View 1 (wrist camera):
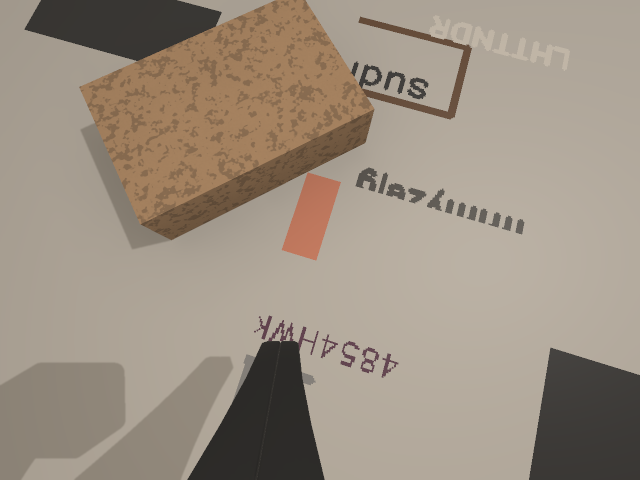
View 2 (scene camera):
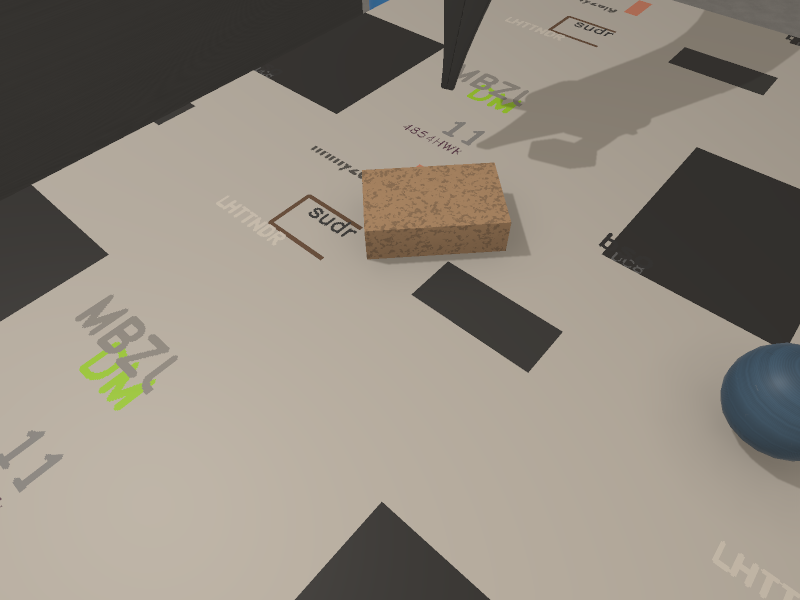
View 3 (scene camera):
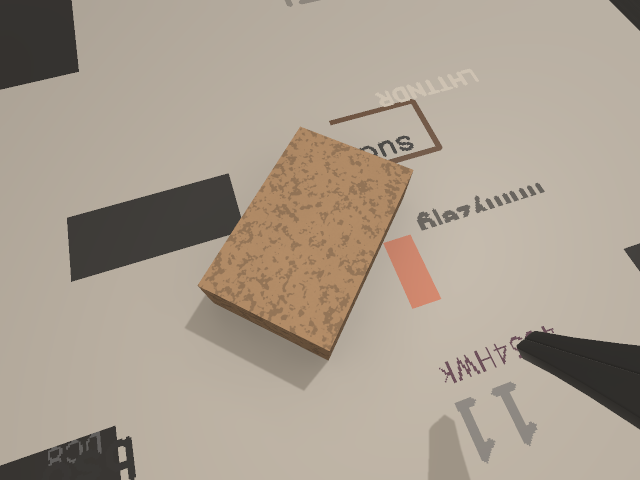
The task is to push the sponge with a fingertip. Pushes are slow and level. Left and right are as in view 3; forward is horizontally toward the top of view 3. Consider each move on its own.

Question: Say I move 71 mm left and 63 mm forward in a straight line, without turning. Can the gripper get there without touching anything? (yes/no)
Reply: yes

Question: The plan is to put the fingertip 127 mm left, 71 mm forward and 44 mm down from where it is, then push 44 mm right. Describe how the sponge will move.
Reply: It slides, and turns clockwise by about 15° (seen from above).

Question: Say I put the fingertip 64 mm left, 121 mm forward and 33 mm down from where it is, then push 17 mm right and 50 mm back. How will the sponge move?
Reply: It slides, and turns clockwise by about 25° (seen from above).
